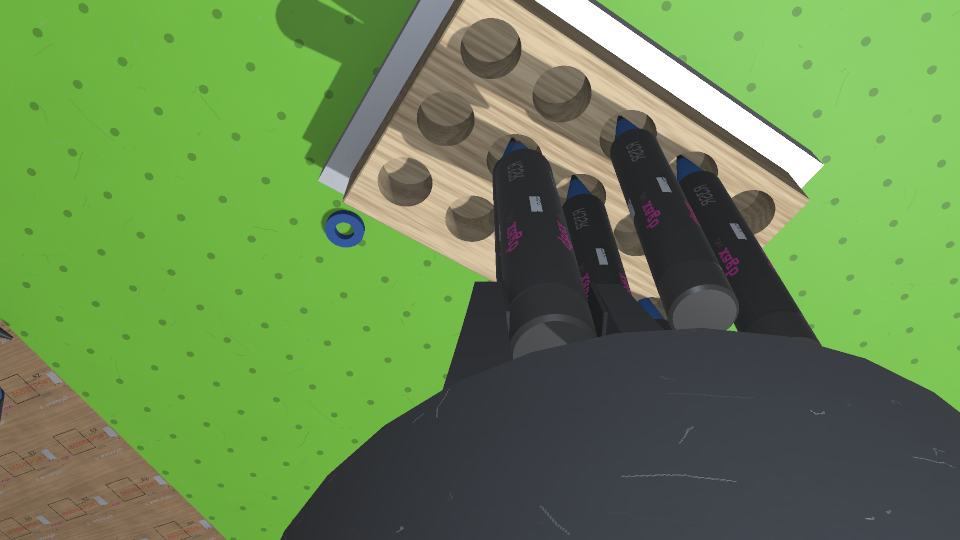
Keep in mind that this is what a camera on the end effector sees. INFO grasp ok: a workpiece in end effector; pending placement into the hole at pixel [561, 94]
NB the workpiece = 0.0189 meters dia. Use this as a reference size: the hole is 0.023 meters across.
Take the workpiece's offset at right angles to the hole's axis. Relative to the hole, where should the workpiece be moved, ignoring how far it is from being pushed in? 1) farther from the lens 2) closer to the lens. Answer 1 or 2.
2
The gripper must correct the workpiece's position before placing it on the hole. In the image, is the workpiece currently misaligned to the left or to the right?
To the left
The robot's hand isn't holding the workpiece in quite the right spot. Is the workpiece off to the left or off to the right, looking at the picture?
It's off to the left.
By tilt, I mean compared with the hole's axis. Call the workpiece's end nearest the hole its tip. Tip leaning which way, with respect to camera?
Away from the camera.
